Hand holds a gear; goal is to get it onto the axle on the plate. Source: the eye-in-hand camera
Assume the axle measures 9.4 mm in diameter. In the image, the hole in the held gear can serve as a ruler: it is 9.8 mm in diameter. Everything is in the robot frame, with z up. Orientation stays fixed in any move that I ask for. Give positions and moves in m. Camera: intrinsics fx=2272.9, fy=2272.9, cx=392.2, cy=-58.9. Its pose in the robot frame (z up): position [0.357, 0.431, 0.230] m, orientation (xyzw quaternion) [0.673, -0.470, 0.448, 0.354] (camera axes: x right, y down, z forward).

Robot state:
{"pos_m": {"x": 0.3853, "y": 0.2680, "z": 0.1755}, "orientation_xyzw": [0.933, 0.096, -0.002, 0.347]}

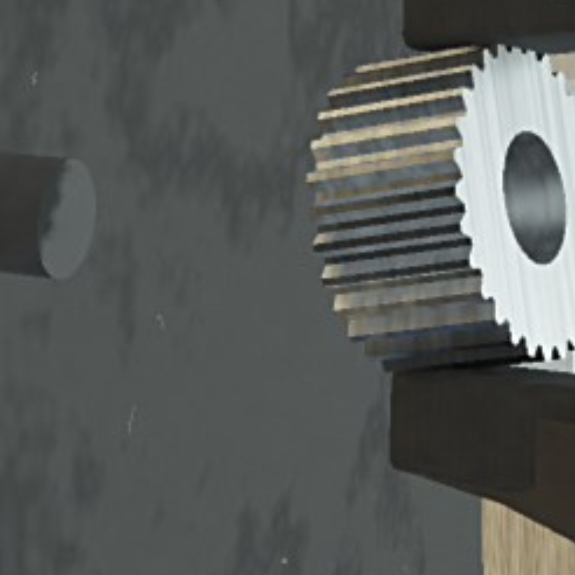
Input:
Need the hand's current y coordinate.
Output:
0.2680
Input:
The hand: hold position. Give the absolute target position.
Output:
{"x": 0.3853, "y": 0.2680, "z": 0.1755}
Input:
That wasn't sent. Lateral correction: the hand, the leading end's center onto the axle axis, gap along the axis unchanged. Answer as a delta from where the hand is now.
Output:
{"x": -0.0031, "y": 0.0027, "z": 0.0000}
